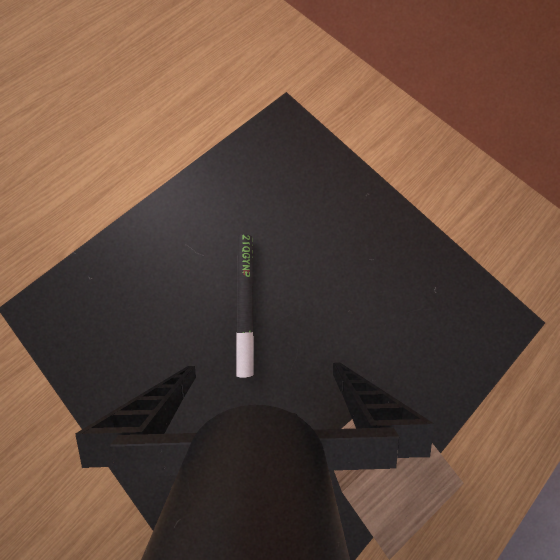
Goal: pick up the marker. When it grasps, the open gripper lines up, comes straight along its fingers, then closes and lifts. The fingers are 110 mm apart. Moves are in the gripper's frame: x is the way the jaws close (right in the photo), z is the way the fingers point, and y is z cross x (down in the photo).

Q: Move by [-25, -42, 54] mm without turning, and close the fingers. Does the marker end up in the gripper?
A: Yes

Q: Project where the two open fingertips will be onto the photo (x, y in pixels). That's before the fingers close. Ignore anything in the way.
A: [187, 303] and [296, 301]

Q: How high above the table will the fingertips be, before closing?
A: 8 mm
